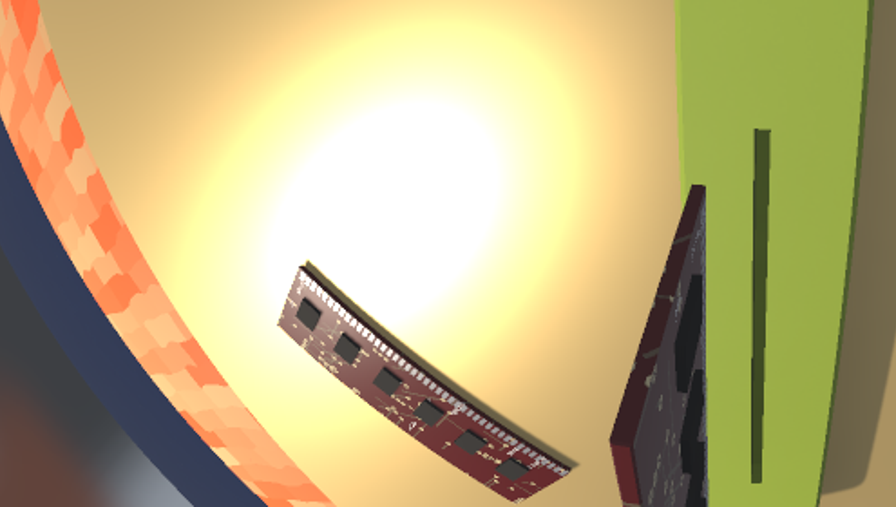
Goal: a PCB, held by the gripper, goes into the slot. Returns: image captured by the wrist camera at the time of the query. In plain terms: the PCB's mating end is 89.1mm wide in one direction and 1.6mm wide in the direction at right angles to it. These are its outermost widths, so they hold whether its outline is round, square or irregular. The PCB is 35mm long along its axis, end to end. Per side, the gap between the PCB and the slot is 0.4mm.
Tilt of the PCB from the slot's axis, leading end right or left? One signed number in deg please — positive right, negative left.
0
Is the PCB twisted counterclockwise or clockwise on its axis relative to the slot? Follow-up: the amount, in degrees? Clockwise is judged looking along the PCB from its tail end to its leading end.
clockwise, 2 degrees
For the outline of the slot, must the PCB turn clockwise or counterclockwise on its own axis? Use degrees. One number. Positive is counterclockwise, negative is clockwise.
2
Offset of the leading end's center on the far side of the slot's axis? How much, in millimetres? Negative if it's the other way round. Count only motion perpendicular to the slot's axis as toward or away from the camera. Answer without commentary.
-3
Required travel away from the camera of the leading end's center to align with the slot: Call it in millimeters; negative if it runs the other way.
3
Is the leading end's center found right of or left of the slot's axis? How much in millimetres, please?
left, 7 mm
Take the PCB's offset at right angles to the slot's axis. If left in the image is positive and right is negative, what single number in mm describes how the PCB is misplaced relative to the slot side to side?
+7 mm
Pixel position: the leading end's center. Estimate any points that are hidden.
(702, 435)
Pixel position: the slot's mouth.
(758, 351)
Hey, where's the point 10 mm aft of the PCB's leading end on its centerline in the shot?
(693, 487)
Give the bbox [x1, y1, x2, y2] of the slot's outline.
[750, 137, 770, 480]
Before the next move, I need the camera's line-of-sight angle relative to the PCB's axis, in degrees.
53 degrees
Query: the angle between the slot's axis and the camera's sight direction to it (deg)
45 degrees
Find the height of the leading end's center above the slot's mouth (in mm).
24 mm
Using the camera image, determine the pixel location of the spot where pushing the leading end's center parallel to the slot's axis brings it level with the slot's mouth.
(719, 333)
